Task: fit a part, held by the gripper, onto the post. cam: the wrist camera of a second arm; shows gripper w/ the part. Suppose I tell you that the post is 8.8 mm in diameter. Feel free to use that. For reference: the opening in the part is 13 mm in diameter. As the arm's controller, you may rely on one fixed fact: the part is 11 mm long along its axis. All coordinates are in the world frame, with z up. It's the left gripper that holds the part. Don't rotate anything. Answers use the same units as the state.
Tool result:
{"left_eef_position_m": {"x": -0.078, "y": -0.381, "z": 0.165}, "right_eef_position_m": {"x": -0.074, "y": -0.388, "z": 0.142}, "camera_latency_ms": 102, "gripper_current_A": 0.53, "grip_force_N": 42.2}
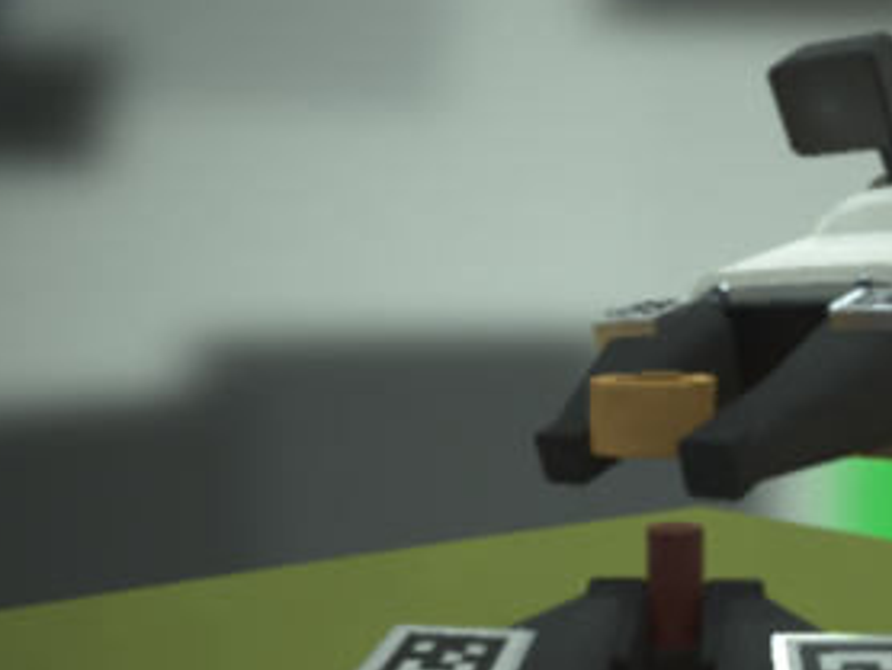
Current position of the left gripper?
{"x": -0.078, "y": -0.381, "z": 0.165}

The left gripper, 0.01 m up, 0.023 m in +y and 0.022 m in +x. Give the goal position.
{"x": -0.056, "y": -0.358, "z": 0.175}

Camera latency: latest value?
102 ms
